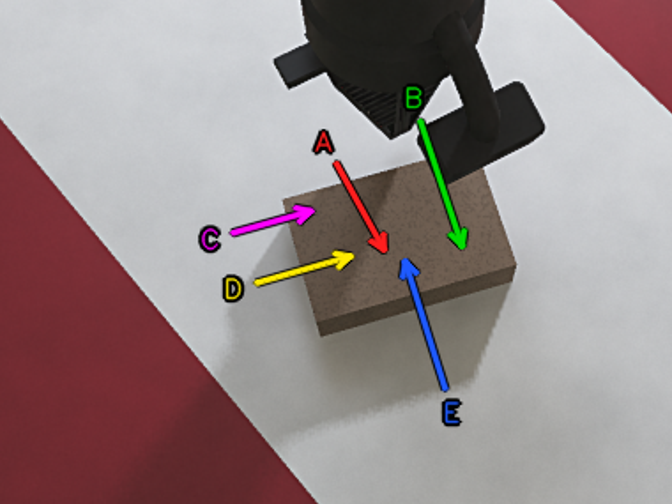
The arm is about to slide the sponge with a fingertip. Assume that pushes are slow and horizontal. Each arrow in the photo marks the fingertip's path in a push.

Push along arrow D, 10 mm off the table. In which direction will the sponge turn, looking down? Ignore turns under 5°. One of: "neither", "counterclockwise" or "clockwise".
neither
